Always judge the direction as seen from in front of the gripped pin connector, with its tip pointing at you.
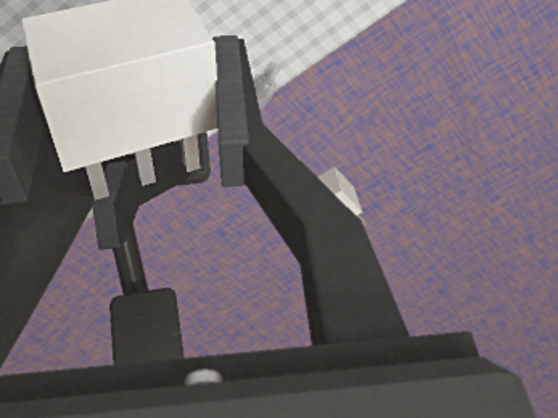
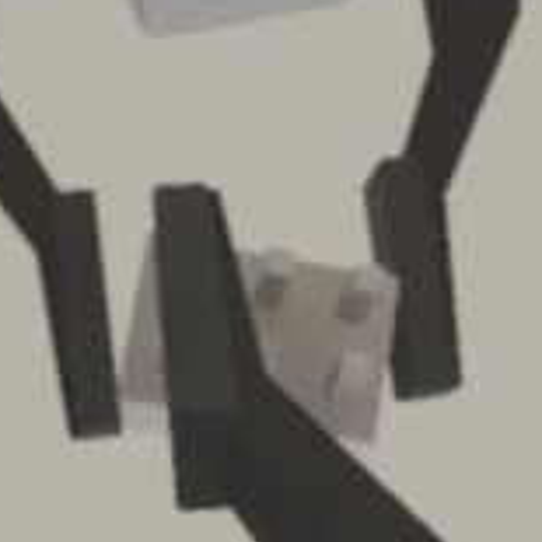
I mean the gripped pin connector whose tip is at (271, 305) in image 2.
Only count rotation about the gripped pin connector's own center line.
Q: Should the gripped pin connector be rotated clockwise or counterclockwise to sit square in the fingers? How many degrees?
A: counterclockwise, 17 deg
